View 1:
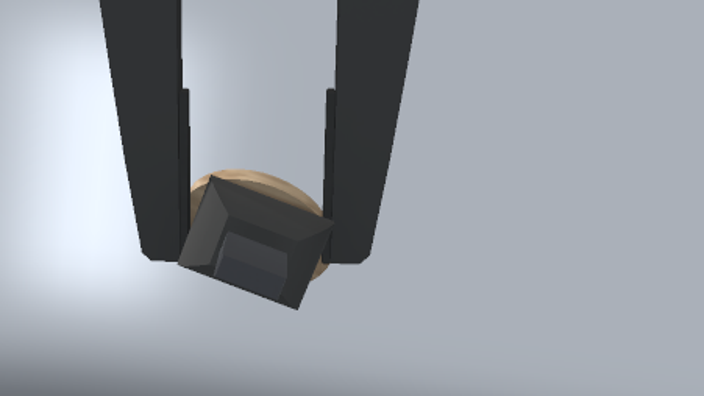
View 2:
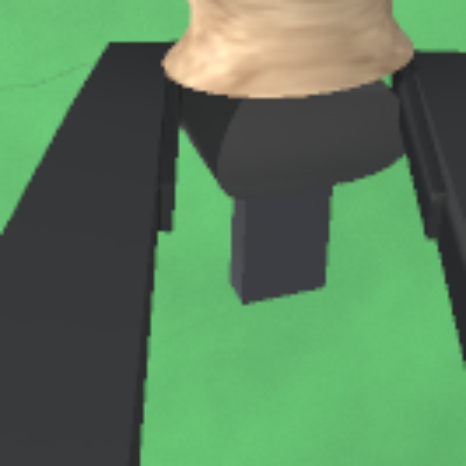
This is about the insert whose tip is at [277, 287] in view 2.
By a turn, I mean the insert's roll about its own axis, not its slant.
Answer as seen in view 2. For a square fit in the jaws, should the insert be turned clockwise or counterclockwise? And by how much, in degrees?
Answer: 20.6 deg clockwise

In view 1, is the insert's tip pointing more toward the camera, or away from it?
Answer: Toward

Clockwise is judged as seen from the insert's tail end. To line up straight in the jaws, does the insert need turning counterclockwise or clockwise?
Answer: Clockwise

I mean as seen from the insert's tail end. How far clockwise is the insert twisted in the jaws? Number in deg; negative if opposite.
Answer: -20.6

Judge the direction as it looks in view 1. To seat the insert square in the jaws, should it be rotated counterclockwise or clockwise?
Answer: Counterclockwise
